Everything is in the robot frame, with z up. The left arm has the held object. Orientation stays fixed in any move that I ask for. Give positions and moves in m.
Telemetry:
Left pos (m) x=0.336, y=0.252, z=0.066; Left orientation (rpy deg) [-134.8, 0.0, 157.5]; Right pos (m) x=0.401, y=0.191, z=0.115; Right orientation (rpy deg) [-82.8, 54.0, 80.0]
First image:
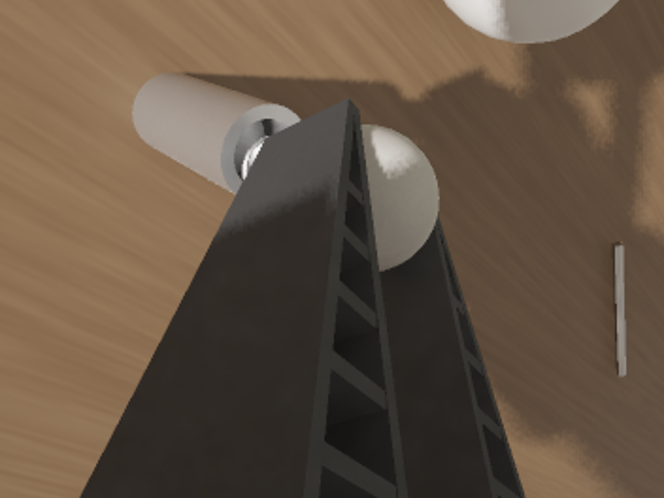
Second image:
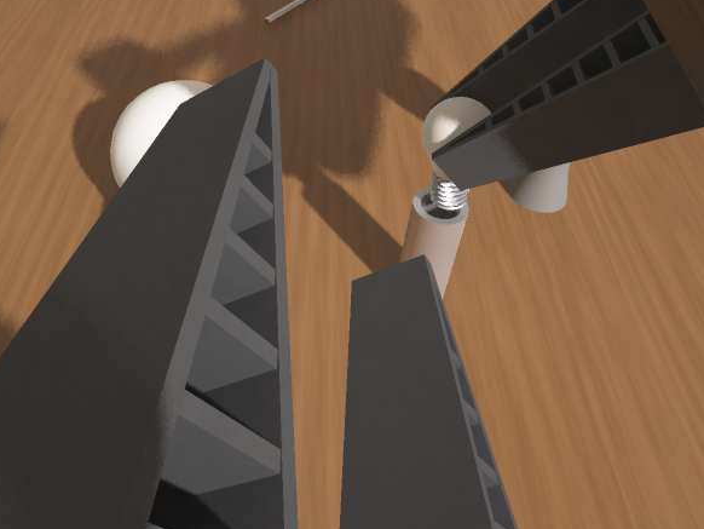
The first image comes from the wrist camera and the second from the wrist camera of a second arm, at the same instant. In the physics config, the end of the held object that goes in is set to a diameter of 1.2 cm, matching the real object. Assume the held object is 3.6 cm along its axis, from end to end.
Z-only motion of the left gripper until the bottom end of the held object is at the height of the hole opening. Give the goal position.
x=0.336, y=0.252, z=0.063
